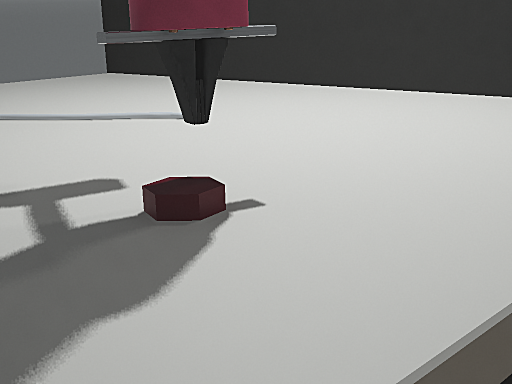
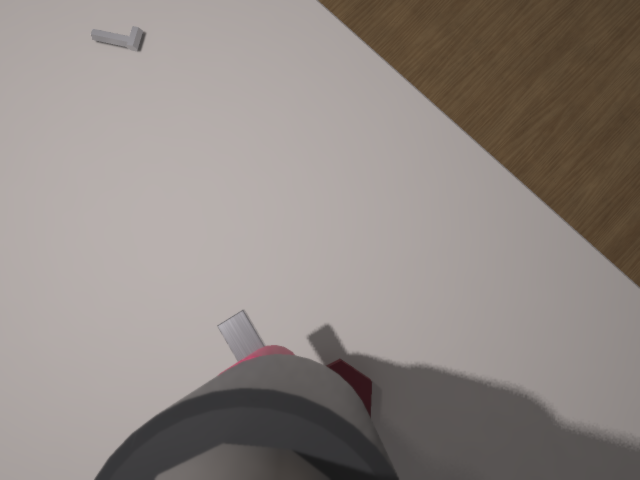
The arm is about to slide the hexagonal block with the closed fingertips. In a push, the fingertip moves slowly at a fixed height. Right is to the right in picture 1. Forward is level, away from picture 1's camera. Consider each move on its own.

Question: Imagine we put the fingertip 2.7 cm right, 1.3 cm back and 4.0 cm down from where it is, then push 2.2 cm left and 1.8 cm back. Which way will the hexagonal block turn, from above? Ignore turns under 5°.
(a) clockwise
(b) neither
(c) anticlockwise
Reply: a

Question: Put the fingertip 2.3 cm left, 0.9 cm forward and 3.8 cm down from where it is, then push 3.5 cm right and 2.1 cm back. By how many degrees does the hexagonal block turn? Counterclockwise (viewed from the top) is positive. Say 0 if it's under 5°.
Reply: -22

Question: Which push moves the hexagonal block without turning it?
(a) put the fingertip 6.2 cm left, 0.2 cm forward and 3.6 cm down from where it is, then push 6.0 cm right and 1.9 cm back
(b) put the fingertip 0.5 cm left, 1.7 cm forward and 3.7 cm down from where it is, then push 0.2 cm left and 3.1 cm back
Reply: (b)

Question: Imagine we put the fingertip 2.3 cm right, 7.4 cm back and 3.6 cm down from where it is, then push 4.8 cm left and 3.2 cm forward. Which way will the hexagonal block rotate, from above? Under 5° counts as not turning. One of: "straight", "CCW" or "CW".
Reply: CW

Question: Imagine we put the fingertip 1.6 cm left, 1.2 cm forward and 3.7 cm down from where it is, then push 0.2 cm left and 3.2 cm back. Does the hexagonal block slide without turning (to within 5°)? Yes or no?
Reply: No

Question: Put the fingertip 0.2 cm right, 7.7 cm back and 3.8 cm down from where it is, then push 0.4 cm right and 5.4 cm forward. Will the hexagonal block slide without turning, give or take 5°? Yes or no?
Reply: No

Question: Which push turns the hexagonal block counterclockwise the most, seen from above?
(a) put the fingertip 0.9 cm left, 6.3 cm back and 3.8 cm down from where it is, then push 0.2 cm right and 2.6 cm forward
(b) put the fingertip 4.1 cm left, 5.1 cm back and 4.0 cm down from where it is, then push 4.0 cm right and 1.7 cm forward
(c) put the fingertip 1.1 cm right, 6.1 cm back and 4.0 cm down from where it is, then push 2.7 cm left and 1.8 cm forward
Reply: (b)

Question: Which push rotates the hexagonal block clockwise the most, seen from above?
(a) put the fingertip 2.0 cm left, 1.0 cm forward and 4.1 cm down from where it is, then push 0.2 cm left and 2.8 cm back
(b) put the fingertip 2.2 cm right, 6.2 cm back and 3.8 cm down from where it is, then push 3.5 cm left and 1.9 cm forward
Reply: (b)
